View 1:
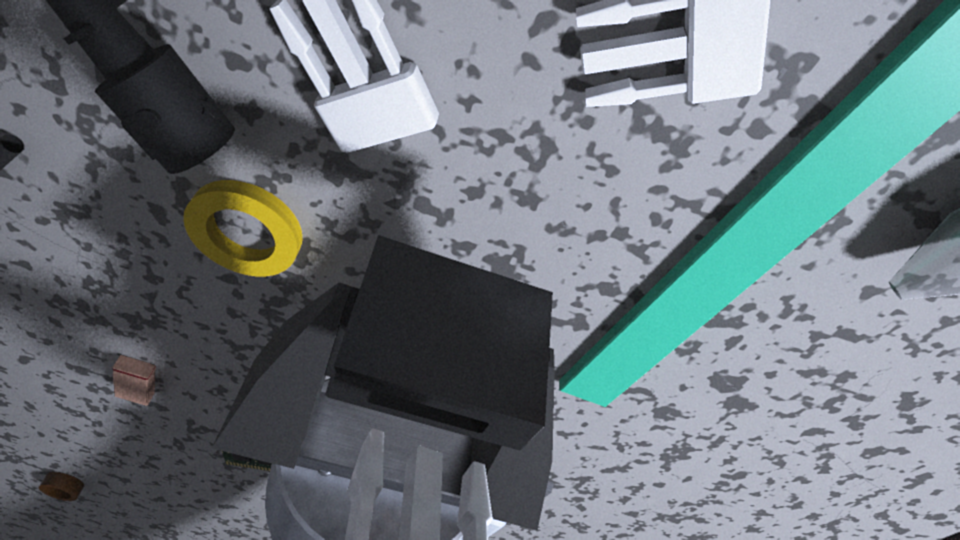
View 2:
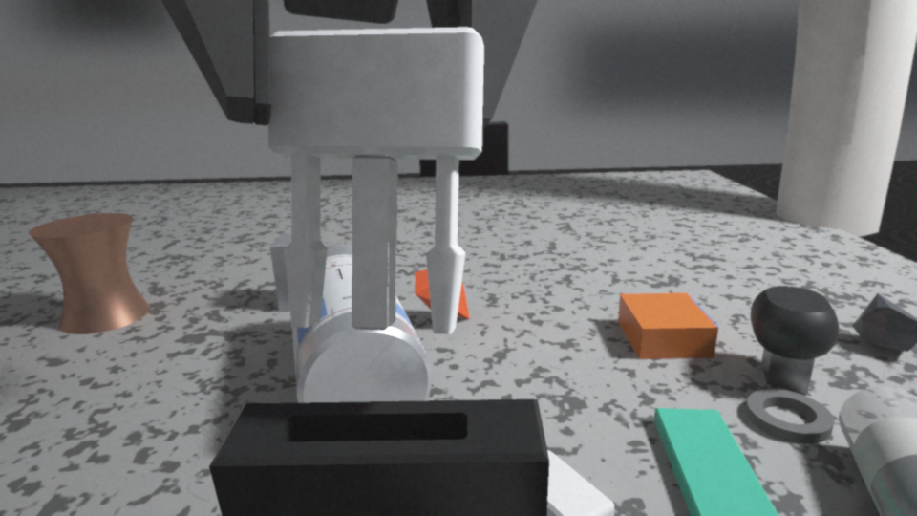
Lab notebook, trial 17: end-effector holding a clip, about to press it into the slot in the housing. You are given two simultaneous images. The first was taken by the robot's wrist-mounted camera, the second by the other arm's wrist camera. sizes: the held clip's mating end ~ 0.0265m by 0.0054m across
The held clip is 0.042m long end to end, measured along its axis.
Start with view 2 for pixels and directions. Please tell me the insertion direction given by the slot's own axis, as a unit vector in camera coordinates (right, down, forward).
[0.03, 0.92, 0.40]
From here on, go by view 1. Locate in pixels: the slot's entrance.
[427, 412]
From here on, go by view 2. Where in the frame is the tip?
[374, 326]
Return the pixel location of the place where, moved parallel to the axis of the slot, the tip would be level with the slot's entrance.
[381, 396]
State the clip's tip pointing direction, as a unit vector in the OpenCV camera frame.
[-0.02, 1.00, 0.08]
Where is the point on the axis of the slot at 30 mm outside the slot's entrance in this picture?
[355, 235]
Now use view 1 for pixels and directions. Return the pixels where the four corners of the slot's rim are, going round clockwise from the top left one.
[370, 389], [490, 423], [481, 433], [364, 401]
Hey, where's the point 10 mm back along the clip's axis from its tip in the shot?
[421, 499]
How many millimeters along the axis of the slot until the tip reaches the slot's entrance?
12.7 mm
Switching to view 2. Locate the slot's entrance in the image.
[375, 426]
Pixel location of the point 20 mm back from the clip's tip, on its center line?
[375, 192]
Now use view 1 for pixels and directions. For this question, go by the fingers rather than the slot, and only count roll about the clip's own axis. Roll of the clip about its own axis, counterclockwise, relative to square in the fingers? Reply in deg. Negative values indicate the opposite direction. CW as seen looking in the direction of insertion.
-28
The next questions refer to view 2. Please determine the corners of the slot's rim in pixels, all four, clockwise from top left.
[289, 415], [467, 412], [467, 439], [278, 442]
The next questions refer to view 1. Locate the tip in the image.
[424, 455]
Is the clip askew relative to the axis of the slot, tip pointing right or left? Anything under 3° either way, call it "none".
left
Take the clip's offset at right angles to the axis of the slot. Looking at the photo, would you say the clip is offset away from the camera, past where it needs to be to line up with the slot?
No
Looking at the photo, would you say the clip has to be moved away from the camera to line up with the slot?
Yes
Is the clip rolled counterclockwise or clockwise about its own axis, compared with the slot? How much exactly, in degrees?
7° clockwise
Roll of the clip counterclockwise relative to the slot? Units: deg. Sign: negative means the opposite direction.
-7
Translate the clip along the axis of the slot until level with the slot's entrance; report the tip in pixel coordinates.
[436, 397]
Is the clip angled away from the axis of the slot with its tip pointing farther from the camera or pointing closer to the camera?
farther
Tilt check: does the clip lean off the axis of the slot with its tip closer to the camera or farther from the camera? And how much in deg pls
18° farther
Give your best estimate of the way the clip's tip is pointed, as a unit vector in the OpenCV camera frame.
[-0.03, -0.52, 0.85]
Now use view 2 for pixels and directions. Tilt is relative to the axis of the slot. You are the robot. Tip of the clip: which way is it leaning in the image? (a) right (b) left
b
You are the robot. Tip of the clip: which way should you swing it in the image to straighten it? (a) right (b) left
a
